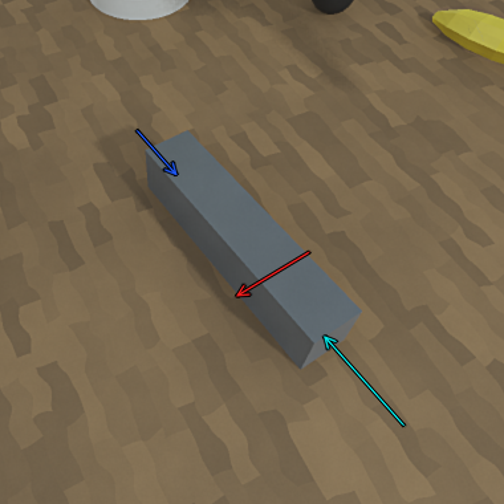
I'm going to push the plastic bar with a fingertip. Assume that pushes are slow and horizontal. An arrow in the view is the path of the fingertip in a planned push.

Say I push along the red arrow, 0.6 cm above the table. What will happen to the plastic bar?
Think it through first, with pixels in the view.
The push goes from (308, 252) to (237, 295).
In the view, it goes mostly left.
The center of mass is at (239, 239). Projected to the push's height, it's at (237, 250).
The push's line passes below the center of mass.
Pushing left, below the center of mass, turns it clockwise.
Answer: It slides, and turns clockwise by about 25° (seen from above).
